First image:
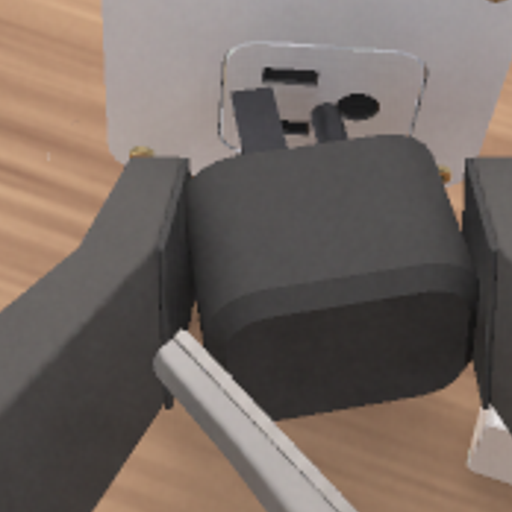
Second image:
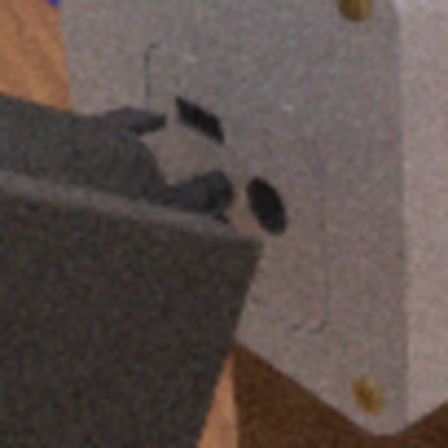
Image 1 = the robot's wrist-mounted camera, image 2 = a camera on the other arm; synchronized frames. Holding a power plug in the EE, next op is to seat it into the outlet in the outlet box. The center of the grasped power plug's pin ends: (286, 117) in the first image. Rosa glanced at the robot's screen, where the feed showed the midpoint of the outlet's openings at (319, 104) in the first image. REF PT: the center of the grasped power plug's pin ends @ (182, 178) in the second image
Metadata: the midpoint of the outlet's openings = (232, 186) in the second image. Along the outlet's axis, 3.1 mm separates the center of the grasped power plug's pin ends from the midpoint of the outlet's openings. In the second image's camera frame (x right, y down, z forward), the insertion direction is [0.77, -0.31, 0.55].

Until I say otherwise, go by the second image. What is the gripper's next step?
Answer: Swing the power plug's back end 3 deg toward the bottom of the picture and 15 deg to the far side, pivoting on its leading end. Twist it 6 deg clockwise, as seen from its back end. Move the power plug 3.1 mm toward the bottom of the picture and 4.0 mm to the near side. Then guide it straight in.
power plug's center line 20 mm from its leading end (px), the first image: (310, 210)
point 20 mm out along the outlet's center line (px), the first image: (319, 213)
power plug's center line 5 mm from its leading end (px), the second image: (151, 190)
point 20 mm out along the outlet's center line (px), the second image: (81, 258)
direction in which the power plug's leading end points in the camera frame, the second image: [0.65, -0.17, 0.74]
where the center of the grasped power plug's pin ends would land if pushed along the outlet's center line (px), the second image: (204, 168)
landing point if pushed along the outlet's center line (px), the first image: (287, 101)
